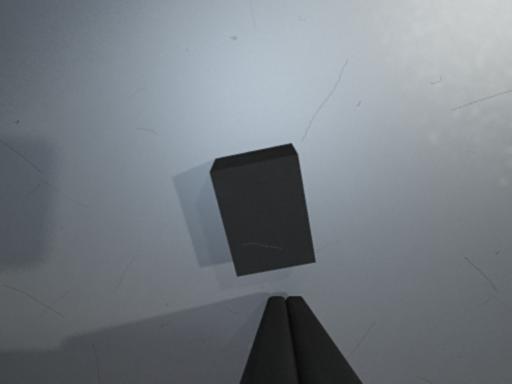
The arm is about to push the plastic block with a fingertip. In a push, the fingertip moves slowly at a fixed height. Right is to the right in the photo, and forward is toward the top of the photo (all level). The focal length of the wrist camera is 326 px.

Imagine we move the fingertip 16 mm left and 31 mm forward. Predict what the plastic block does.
It slides, and turns clockwise by about 25° (seen from above).
